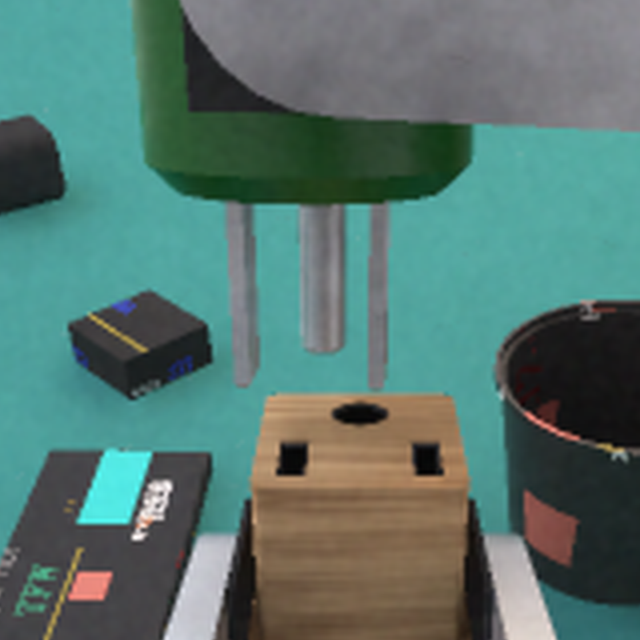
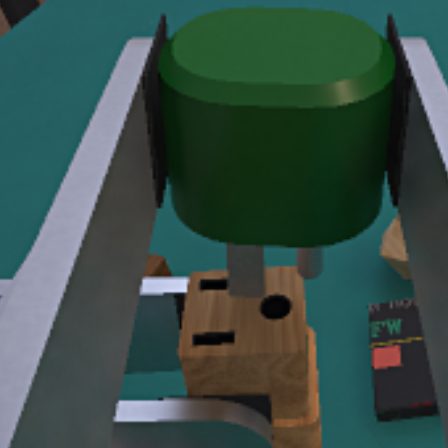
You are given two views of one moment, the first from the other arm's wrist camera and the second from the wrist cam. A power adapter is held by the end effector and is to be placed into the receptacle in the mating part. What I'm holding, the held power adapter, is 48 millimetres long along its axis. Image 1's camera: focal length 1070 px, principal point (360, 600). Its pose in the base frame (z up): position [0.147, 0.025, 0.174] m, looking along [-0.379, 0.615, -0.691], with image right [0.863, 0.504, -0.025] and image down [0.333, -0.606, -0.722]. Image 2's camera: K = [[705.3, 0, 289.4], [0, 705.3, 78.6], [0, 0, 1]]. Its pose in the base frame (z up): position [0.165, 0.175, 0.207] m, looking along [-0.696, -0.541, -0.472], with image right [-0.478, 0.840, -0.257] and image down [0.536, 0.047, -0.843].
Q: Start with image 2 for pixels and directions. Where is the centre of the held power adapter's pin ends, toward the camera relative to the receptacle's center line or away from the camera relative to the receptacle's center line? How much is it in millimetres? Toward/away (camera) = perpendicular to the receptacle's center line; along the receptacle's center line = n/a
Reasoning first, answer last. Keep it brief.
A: Image 2: tip at (277, 270), receptacle at (243, 308)
Image 1: tip at (317, 365), receptacle at (359, 436)
Let g be the gap along the axis, d the offset away from image 2's camera, and s the offset to the right in image 2
s ≈ 7.1 mm
In image 2 it looks 5.7 mm out along the axis: 0.67 g + 0.74 d - 0.03 s = 5.7
In image 1 it looks 7.2 mm out along the axis: 0.91 g - 0.04 d + 0.4 s = 7.2
Solving: g = 4.9 mm, d = 3.5 mm
Answer: away, 3.5 mm

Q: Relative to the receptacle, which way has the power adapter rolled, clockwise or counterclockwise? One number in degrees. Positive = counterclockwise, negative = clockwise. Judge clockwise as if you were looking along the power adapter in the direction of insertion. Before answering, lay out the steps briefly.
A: Across its tip, its midline runs from (234, 268) to (321, 272)
Matched to the receptacle, that would run from (233, 270) to (321, 269)
So it's rolled about 4° clockwise
Answer: -4

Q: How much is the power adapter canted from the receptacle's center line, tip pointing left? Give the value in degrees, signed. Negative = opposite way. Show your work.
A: Tip at (277, 270)
30 mm back along its center line: (277, 138)
If it were straight, that would be at (264, 138)
The difference has a component of 12.6 px right
At about 6.07 px/mm, that's 12.6 / 6.07 = 2.1 mm
Its rear end leans asin(2.1 / 30) = 4° that way, so its tip points left
Answer: 4

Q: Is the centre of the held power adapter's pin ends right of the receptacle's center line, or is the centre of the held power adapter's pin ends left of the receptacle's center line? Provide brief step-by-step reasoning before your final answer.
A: Tip at (277, 270), receptacle at (243, 308)
Gap along the axis ≈ 4.9 mm
Pushed straight in, it lands at (279, 288)
Its miss has a component of 37.8 px right
Scale that way ≈ 5.36 px/mm
Offset = 37.8 / 5.36 = 7.1 mm
Answer: right

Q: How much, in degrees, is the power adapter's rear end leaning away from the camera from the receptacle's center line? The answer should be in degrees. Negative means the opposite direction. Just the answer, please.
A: -1
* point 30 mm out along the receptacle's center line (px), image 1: (359, 105)
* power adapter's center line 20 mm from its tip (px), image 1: (314, 153)
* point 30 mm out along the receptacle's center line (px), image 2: (226, 181)
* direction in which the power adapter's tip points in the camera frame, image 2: [-0.01, 0.86, 0.51]
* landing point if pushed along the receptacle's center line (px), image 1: (318, 410)

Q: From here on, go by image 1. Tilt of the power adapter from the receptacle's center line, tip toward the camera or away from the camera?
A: toward
